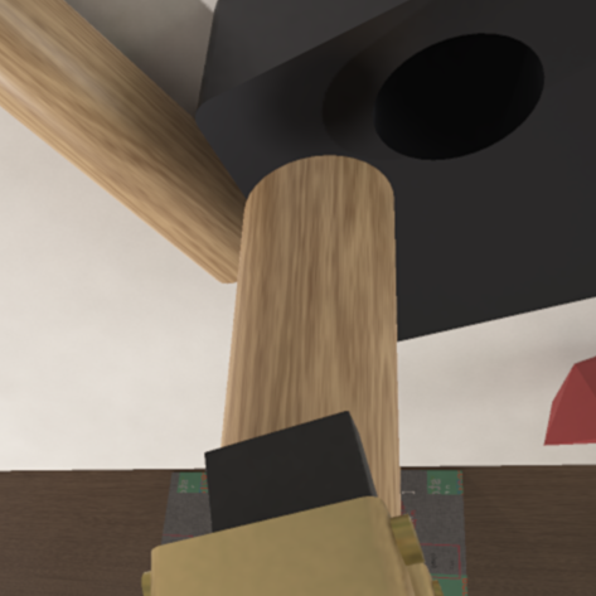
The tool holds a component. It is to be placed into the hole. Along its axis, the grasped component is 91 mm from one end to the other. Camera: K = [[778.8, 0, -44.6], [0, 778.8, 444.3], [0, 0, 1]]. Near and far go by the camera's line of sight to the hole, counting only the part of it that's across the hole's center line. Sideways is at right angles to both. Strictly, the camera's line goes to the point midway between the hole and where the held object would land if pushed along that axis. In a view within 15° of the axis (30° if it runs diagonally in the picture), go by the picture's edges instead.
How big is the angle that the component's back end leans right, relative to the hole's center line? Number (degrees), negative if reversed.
1
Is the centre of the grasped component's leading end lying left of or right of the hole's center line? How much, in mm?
20.9 mm left
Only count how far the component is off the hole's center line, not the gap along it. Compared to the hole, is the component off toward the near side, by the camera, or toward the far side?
Toward the far side, 6.1 mm.
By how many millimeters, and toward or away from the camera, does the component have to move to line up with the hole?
6.1 mm toward the camera.
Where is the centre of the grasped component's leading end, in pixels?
[316, 211]
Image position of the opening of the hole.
[454, 101]
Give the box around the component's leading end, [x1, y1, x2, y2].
[244, 156, 393, 258]
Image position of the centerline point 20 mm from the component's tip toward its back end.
[312, 296]
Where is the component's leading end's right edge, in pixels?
[393, 200]
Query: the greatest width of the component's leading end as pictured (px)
150
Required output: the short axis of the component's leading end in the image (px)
101
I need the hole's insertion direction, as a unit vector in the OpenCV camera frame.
[0.26, -0.85, 0.46]
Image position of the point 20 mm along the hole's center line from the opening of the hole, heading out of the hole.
[458, 184]
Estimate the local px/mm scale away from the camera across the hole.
5.1
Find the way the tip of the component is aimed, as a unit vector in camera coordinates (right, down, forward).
[0.24, -0.85, 0.46]
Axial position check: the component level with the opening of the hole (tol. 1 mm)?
no
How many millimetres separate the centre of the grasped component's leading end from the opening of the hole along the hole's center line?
15.6 mm
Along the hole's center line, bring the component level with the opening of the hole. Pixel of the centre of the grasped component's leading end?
[320, 151]
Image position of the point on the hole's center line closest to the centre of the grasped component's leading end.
[457, 165]
